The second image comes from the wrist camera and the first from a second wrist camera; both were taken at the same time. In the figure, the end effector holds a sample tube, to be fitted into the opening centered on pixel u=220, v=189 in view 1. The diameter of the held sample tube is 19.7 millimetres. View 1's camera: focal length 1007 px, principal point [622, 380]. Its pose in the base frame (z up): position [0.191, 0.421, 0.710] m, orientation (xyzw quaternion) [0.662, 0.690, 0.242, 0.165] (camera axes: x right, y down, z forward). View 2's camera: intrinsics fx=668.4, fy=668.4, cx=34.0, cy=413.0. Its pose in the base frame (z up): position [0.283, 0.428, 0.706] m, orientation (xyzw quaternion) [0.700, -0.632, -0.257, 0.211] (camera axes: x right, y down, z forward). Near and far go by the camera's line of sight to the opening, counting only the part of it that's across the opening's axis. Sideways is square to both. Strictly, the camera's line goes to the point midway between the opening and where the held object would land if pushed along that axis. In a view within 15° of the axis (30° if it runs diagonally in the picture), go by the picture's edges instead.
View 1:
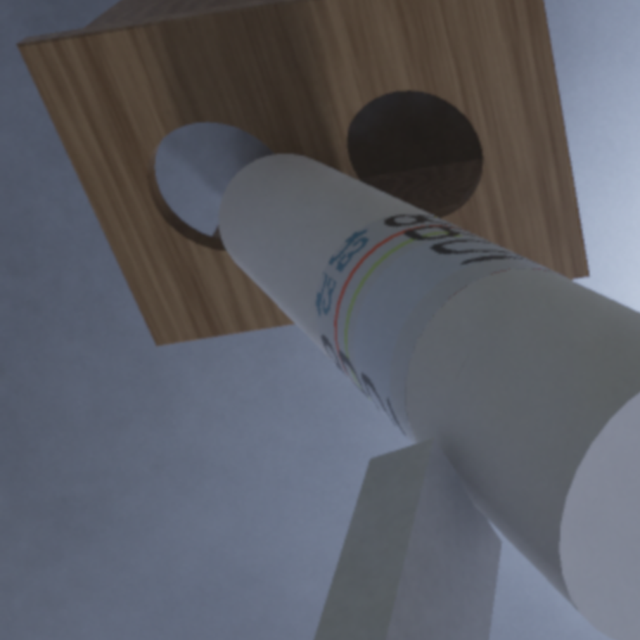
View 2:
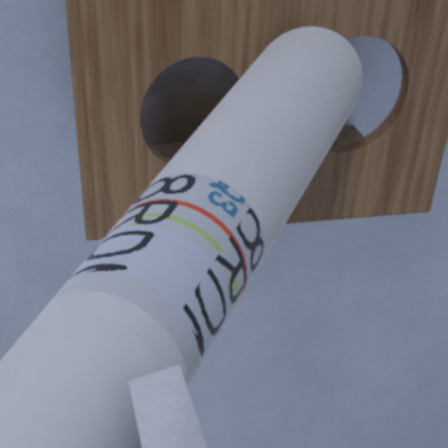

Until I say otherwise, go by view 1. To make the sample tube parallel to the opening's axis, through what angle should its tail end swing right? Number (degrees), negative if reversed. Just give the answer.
-14
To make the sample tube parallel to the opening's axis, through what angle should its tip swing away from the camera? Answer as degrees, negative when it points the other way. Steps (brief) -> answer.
Tip at [286, 219]
50 mm back along its center line: [395, 296]
If it were straight, that would be at [202, 411]
The difference has a component of 155.8 px towards the camera
At about 7.68 px/mm, that's 155.8 / 7.68 = 20.3 mm
Its tail end leans asin(20.3 / 50) = 24° that way, so its tip points away from the camera
Answer: -24
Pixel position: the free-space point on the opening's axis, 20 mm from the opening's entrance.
[185, 247]
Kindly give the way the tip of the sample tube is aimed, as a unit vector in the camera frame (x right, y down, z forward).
[-0.51, -0.30, 0.81]
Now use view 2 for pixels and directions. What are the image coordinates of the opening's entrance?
[349, 97]
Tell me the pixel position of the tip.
[306, 82]
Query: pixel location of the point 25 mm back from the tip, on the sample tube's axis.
[262, 144]
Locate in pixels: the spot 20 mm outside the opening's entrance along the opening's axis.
[382, 127]
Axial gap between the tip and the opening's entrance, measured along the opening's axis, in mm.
4.4 mm
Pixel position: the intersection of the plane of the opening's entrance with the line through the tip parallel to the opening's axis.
[301, 77]
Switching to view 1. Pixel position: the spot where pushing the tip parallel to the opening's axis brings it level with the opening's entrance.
[291, 207]
